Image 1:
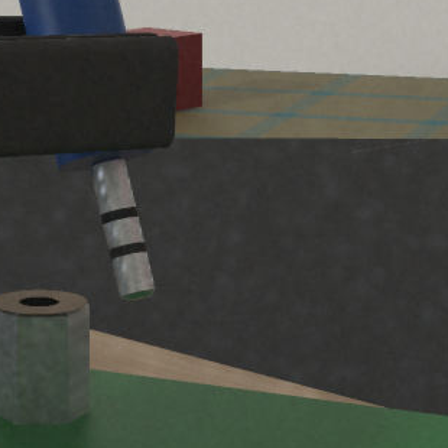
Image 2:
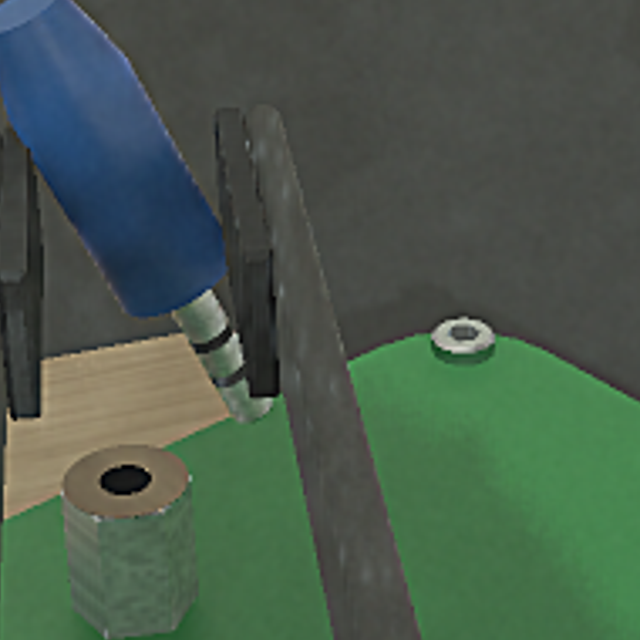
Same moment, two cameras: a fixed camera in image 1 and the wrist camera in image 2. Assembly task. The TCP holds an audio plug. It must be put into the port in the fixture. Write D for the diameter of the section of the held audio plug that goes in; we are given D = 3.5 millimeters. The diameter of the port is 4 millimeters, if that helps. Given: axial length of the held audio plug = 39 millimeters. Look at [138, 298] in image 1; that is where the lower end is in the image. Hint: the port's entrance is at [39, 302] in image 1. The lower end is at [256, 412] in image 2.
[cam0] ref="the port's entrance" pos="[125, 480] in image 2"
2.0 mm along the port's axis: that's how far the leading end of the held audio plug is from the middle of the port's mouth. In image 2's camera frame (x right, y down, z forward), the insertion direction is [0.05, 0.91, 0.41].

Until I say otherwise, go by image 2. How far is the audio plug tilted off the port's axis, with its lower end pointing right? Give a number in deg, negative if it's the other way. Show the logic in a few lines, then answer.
Lower end at [256, 412]
30 mm back along its center line: [78, 108]
If it were straight, that would be at [237, 64]
The difference has a component of 160.9 px left
At about 13.69 px/mm, that's 160.9 / 13.69 = 11.8 mm
Its rear end leans asin(11.8 / 30) = 23° that way, so its lower end points right
Final answer: 23
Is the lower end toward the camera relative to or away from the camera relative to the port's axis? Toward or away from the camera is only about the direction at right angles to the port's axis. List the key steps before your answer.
Image 2: lower end at [256, 412], port at [125, 480]
Image 1: lower end at [138, 298], port at [39, 302]
Let g be the gap along the axis, d the offset away from image 2's camera, and s the offset to the right in image 2
s ≈ 10.5 mm
In image 2 it looks 4.2 mm out along the axis: 0.83 g + 0.56 d - 0.02 s = 4.2
In image 1 it looks 9.6 mm across the axis (right is positive): 0.86 d + 0.51 s = 9.6
Solving: g = 2.0 mm, d = 4.9 mm
Final answer: Away
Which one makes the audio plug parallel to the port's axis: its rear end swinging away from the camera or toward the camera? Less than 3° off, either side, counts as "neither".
neither
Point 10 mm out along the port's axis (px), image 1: [38, 204]
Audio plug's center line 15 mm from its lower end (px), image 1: [103, 149]
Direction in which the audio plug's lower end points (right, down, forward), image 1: [0.21, 0.96, -0.17]
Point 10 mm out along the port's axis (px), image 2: [116, 368]
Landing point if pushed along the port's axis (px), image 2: [257, 434]
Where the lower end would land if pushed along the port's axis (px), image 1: [138, 318]
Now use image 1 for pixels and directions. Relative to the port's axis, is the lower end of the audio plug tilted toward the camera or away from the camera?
Toward
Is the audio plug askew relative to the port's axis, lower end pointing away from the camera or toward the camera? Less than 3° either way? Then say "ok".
Toward
